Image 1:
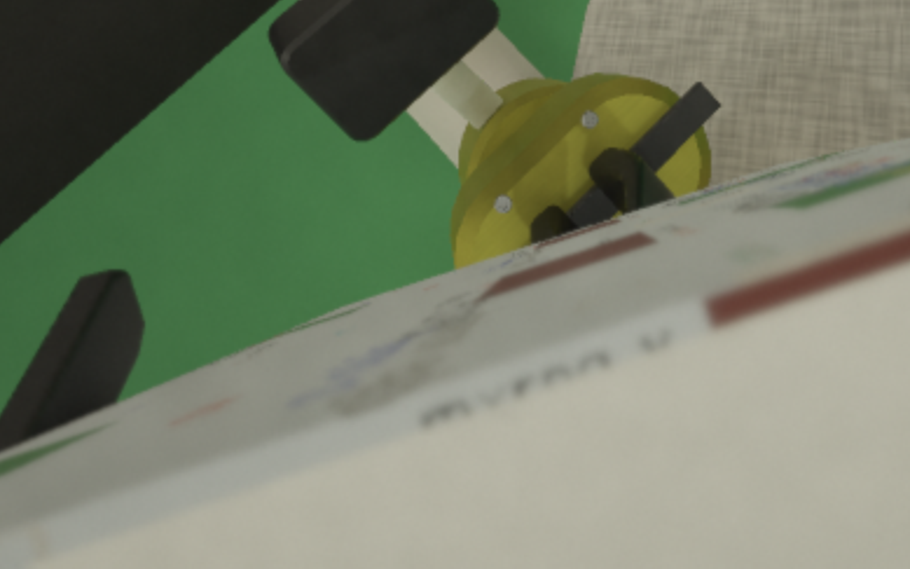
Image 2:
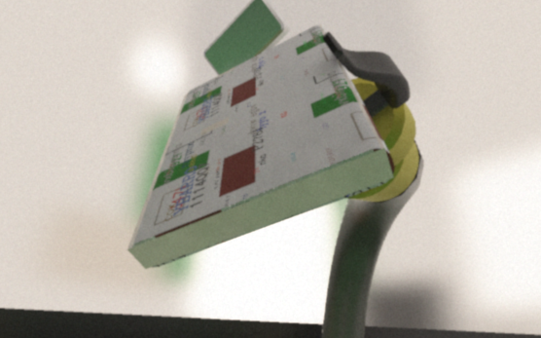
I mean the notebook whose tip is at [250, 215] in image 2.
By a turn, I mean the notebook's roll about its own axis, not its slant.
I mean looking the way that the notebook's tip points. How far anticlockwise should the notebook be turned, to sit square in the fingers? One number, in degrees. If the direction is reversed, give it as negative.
-16.9
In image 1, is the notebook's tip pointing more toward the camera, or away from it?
away
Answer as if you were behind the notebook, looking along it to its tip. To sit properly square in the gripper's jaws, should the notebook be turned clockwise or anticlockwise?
clockwise
